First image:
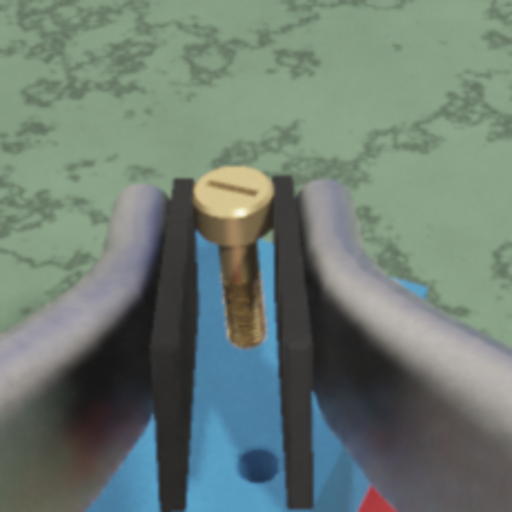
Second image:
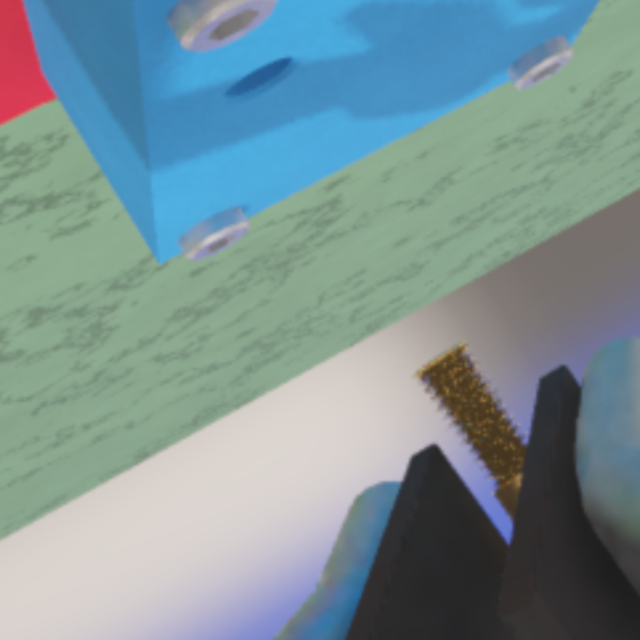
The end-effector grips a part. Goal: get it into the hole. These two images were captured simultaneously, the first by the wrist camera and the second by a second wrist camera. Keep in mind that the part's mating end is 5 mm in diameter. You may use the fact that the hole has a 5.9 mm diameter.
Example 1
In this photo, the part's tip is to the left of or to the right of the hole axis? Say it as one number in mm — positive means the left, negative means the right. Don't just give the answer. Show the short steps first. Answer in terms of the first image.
Leading end at (247, 336), hole at (258, 463)
Gap along the axis ≈ 24.9 mm
Pushed straight in, it lands at (251, 469)
Its miss has a component of 7.2 px to the left
Scale that way ≈ 7.32 px/mm
Offset = 7.2 / 7.32 = 1.0 mm
Answer: 1.0
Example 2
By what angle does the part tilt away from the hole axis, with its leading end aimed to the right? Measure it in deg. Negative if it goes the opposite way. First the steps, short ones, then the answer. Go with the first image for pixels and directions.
Leading end at (247, 336)
20 mm back along its center line: (234, 209)
If it were straight, that would be at (243, 210)
The difference has a component of 9.7 px to the left
At about 8.6 px/mm, that's 9.7 / 8.6 = 1.1 mm
Its back end leans asin(1.1 / 20) = 3° that way, so its leading end points to the right
Answer: 3
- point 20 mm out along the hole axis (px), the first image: (255, 358)
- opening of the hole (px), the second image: (260, 80)
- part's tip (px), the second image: (438, 358)
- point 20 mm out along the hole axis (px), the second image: (398, 308)
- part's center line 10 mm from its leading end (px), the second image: (513, 467)
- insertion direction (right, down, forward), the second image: [-0.51, -0.86, -0.05]
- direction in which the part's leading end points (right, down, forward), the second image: [-0.56, -0.83, -0.05]
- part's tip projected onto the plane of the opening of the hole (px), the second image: (266, 72)
